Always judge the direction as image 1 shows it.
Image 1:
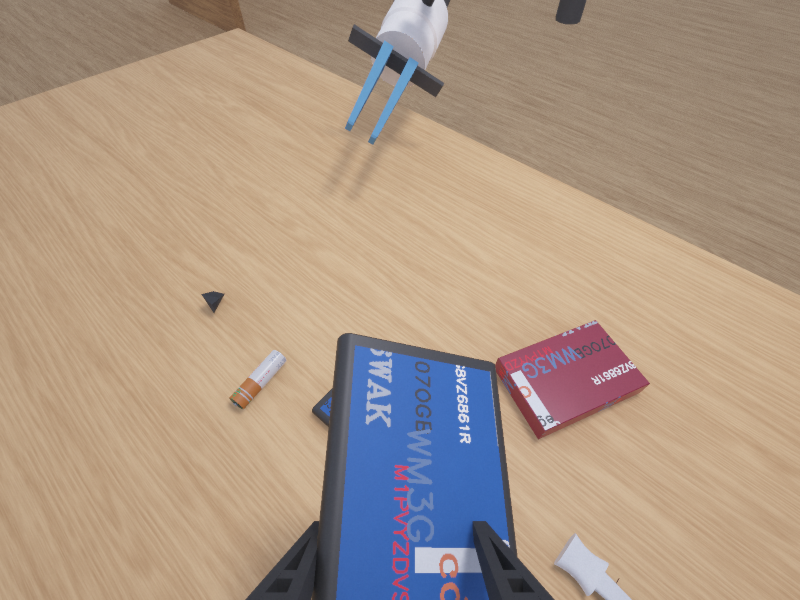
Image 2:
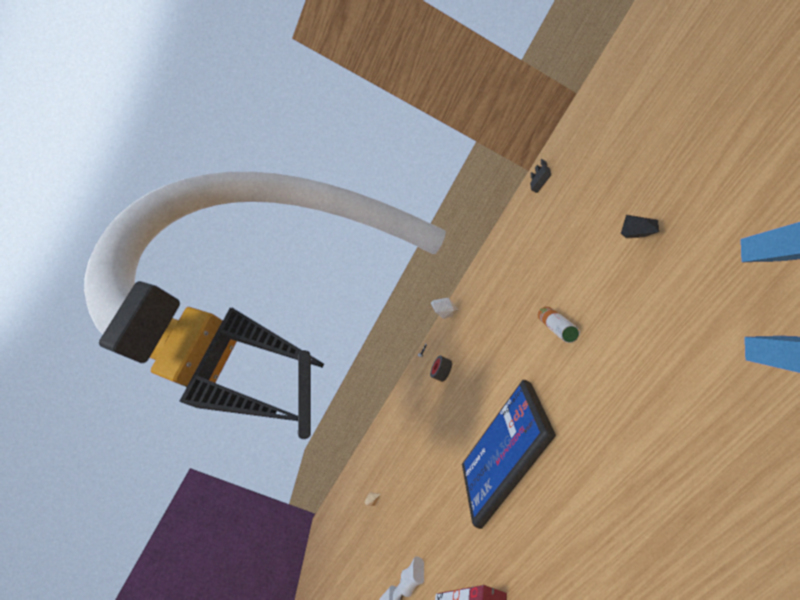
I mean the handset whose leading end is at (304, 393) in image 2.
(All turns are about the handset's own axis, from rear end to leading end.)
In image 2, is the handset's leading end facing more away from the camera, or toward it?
Toward
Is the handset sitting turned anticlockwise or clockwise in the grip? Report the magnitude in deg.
Clockwise, 25°
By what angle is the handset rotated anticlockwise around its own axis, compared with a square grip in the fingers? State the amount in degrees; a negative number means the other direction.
-25
